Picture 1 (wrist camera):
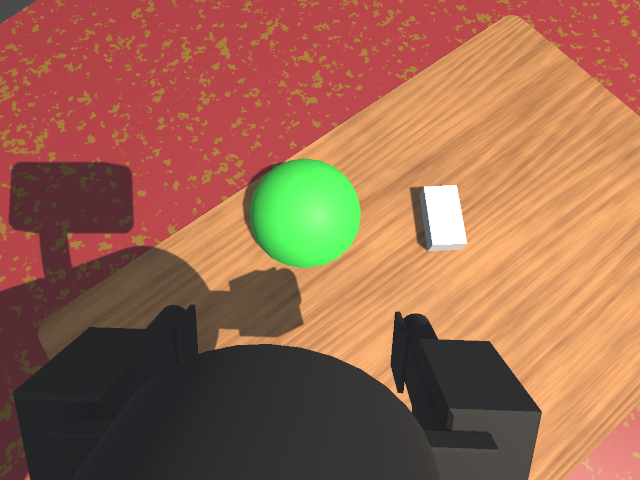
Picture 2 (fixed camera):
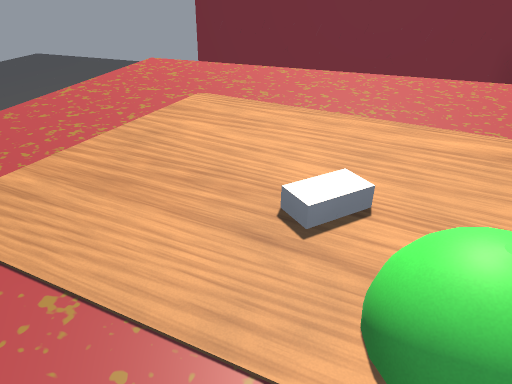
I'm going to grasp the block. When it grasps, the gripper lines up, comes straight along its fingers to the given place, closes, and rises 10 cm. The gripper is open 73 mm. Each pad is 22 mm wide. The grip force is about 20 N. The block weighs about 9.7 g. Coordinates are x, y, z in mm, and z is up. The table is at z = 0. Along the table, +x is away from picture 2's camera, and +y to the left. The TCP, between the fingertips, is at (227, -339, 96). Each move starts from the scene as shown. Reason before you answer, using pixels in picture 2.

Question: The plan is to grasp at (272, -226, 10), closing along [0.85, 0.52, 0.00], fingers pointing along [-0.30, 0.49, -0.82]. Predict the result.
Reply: Open fingertips: (289, 158) and (389, 220)
Their height above the table: 10 mm
Way in: clear.
The fingers overlap it by 11 mm from their tips.
Width at the pads: 21 mm
Once gripped, the pads press on it head-on.
Weight: about 9.7 g
Center of mass: (327, 196)
The pads can hold that.
Answer: It's held firmly, and lifts cleanly.

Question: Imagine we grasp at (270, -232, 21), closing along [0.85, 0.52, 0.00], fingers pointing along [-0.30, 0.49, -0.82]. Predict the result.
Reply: Open fingertips: (301, 142) and (410, 202)
Their height above the table: 21 mm
Way in: clear.
Between the pads: nothing. They close 3 mm short of it.
Answer: The fingers miss it, and close on air.

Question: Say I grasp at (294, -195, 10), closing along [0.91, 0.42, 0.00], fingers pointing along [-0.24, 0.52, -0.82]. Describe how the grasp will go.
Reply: Open fingertips: (241, 142) and (301, 196)
Their height above the table: 10 mm
Way in: a finger hits the block at (329, 186).
Answer: A finger hits the block on the way in.

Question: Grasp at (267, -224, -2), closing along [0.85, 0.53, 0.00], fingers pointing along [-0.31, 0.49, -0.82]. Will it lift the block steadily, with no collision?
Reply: Open fingertips: (283, 182) and (381, 250)
Their height above the table: -2 mm
Way in: a finger hits the table at (406, 236).
Answer: No.
